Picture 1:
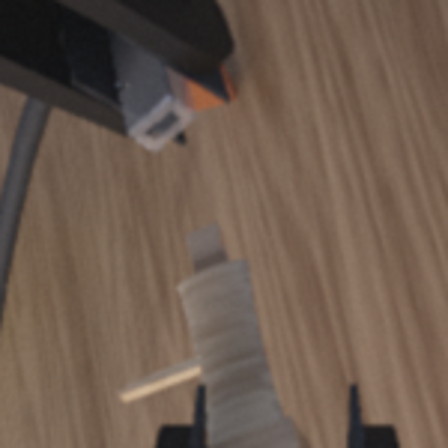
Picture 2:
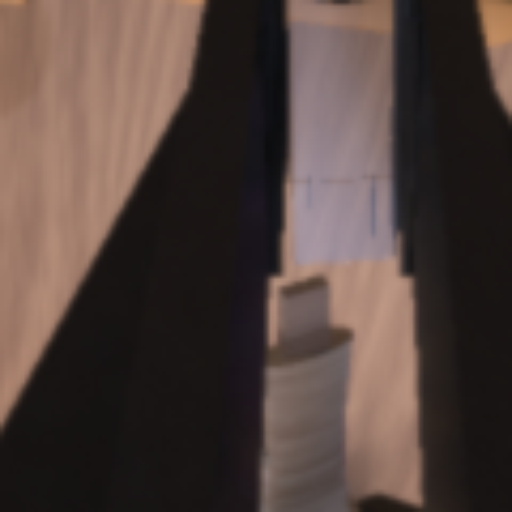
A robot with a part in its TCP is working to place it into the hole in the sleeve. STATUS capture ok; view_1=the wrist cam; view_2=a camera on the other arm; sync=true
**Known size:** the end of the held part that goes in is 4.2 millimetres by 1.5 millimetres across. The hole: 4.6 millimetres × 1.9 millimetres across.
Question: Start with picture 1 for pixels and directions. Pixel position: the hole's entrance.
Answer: (162, 126)
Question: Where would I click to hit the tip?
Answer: (203, 231)
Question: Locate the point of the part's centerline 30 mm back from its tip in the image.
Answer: (248, 435)
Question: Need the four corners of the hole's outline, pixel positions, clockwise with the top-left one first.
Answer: (144, 133), (170, 110), (181, 118), (155, 141)
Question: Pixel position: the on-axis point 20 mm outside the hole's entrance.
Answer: (189, 245)
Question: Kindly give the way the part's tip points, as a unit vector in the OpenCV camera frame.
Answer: [-0.20, -0.83, 0.52]
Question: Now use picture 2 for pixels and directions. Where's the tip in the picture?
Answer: (304, 286)
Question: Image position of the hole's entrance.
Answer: (342, 242)
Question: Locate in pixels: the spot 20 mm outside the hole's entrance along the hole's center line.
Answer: (343, 427)
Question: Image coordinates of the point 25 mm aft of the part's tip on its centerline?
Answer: (304, 487)
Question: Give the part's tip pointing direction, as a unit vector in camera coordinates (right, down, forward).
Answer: [0.01, -0.86, -0.51]
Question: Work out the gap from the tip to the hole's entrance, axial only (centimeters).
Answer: 1.1 cm
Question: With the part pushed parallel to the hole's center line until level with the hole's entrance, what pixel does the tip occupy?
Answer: (301, 179)
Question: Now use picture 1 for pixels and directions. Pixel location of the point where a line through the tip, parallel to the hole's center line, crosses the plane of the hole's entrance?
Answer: (188, 167)
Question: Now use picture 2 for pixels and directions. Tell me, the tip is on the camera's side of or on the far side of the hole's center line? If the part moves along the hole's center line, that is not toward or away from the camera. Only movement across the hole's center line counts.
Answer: Far side
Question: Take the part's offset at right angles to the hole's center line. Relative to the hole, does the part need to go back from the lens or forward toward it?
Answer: Forward toward the lens, 7 mm.
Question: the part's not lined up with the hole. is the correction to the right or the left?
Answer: to the right
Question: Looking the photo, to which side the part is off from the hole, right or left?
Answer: Left
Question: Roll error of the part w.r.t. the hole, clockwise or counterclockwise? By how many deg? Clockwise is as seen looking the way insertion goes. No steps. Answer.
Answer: Clockwise, 20°
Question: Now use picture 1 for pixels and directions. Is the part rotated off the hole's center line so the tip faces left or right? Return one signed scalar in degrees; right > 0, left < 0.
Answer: 1
